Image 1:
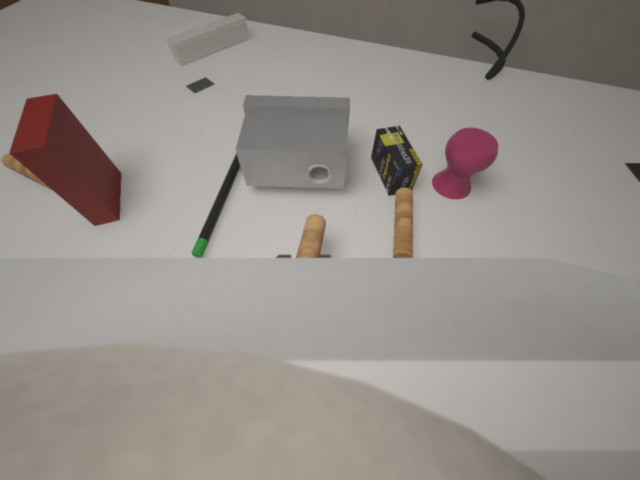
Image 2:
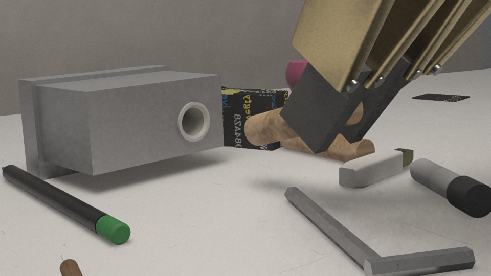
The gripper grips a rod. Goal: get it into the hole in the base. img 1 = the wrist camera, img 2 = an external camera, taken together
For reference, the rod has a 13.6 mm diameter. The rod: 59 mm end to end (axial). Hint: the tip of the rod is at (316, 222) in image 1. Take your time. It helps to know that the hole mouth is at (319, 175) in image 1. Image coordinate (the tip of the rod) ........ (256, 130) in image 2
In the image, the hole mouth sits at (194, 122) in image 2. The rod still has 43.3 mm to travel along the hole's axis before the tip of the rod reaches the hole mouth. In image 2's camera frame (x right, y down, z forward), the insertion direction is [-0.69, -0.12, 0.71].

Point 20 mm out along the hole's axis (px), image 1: (318, 195)
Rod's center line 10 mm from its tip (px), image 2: (270, 126)
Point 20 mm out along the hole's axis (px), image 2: (222, 126)
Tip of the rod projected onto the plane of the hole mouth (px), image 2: (194, 120)
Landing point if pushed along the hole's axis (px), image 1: (318, 174)

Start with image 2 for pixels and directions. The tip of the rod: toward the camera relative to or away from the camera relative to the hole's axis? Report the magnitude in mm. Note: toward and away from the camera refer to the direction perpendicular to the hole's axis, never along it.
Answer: 0.7 mm toward

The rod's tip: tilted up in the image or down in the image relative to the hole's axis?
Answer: Down

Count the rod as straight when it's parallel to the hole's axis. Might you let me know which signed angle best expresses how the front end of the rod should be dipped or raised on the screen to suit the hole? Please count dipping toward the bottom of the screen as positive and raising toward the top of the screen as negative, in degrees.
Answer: -14°

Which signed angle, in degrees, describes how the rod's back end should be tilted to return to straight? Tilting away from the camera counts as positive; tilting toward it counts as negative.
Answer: +10°

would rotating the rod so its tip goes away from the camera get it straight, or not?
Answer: no

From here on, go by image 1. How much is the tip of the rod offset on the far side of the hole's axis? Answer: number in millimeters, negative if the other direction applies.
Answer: -0.7

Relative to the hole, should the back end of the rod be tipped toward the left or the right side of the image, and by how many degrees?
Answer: Toward the right side, 6 degrees

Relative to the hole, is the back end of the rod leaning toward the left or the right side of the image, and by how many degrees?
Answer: Toward the left side, 6 degrees
